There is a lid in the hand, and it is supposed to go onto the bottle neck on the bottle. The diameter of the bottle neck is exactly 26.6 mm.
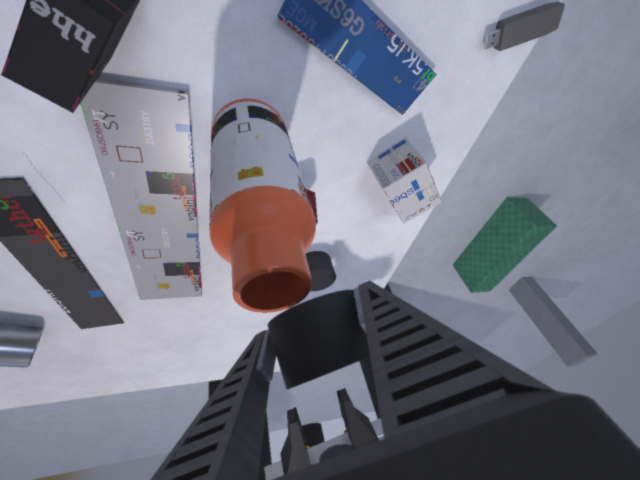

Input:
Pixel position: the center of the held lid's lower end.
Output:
(312, 308)
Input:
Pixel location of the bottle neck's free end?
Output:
(273, 292)
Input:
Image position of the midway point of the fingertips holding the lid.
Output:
(314, 314)
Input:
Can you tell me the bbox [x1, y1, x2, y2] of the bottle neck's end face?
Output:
[234, 267, 311, 312]
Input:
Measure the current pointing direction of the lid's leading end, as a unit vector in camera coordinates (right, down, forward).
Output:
[-0.35, -0.86, 0.36]
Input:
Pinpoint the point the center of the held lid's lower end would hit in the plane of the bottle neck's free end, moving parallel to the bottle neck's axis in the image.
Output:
(308, 288)
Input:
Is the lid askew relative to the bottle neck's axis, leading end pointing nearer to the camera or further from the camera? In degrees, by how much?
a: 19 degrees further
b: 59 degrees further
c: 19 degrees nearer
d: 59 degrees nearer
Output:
c
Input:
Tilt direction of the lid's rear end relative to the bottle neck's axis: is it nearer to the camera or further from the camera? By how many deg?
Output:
further, 19 degrees
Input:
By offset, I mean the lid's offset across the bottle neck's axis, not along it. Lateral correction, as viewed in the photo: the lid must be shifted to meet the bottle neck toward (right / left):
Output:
Left
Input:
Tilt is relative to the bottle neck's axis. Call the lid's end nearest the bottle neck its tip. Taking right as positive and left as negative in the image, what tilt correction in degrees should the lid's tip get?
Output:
7°
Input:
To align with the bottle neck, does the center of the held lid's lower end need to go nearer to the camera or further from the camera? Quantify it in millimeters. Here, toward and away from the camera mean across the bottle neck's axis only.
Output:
nearer, 2.1 mm
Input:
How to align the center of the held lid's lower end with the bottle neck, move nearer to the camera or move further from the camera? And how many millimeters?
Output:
nearer, 2.1 mm
